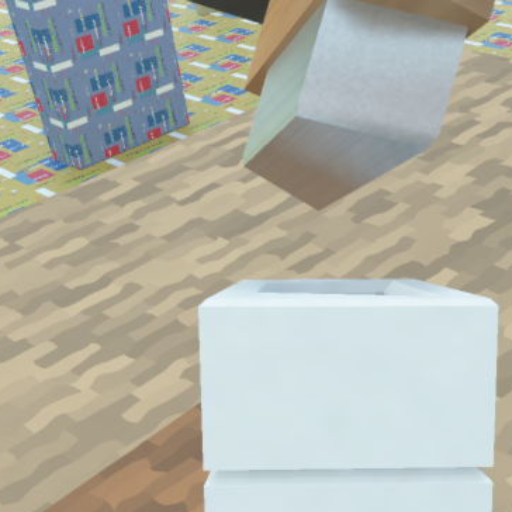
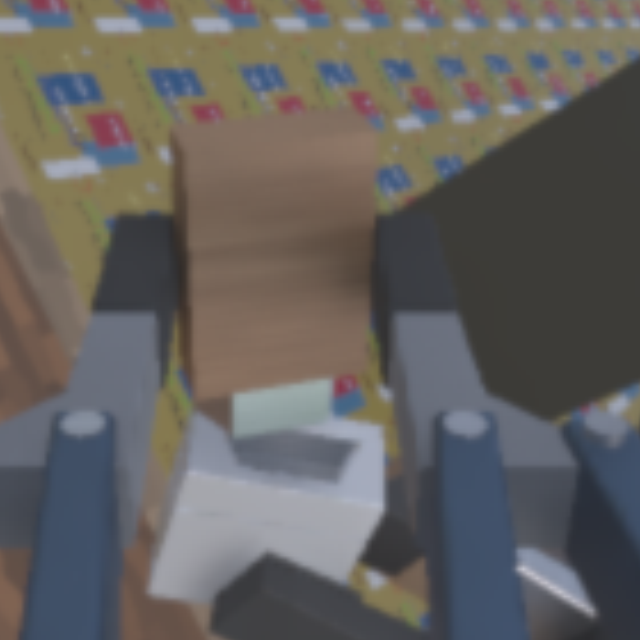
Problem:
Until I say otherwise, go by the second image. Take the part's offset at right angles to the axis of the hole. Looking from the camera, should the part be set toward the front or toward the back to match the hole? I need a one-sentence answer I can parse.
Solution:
It should be set toward the back.
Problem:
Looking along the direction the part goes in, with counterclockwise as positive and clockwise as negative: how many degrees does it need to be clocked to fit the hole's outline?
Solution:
-17°
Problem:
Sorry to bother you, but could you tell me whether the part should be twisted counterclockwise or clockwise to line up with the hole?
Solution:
Clockwise
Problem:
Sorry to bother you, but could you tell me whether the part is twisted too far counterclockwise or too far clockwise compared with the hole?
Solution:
Counterclockwise
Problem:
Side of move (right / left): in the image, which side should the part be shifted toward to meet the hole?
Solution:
Right
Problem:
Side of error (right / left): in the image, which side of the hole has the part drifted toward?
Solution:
Left
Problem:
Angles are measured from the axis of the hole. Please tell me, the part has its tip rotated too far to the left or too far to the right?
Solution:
Too far to the right.
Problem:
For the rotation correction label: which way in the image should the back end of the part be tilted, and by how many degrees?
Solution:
Right, 17°
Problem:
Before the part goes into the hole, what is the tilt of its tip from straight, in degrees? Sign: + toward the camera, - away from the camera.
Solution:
+13°
